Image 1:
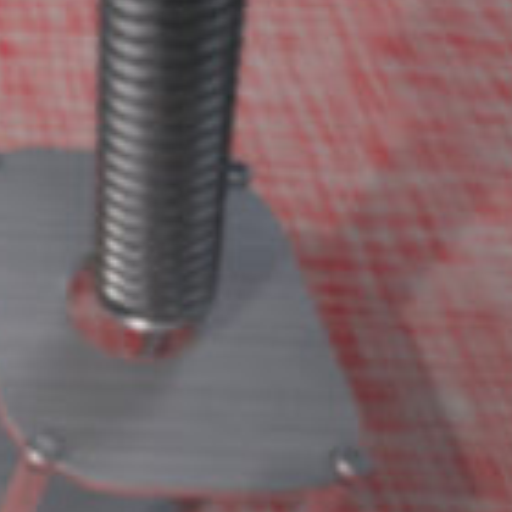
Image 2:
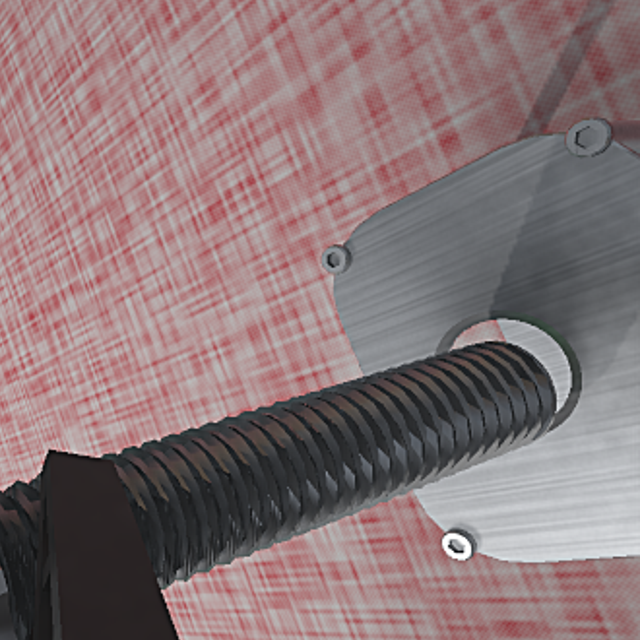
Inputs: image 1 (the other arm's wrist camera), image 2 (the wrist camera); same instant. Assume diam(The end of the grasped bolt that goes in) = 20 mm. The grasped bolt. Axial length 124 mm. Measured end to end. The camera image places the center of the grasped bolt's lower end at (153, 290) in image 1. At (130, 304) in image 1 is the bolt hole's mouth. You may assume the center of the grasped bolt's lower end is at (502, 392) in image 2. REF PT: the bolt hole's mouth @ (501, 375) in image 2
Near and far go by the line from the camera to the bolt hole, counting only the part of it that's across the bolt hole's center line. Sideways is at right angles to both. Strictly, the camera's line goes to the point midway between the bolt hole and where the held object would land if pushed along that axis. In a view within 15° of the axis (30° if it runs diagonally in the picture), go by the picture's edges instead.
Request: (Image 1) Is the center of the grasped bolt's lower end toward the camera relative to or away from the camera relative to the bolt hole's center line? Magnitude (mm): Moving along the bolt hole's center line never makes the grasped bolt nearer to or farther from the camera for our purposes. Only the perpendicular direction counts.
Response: toward, 1.1 mm
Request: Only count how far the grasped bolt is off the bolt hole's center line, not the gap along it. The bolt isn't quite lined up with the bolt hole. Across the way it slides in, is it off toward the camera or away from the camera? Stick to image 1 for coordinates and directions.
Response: toward
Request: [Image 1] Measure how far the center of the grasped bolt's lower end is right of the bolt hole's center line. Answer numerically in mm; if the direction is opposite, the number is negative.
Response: 2.4
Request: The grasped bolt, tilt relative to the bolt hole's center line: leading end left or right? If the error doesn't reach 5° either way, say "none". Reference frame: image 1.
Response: right
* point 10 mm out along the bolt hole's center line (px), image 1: (148, 264)
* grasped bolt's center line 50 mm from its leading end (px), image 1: (169, 39)
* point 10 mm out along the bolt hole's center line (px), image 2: (479, 388)
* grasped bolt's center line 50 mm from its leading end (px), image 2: (288, 466)
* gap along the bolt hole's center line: 6.2 mm
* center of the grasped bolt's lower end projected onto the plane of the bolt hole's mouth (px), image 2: (515, 384)
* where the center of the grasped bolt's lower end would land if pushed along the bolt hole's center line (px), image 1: (142, 314)
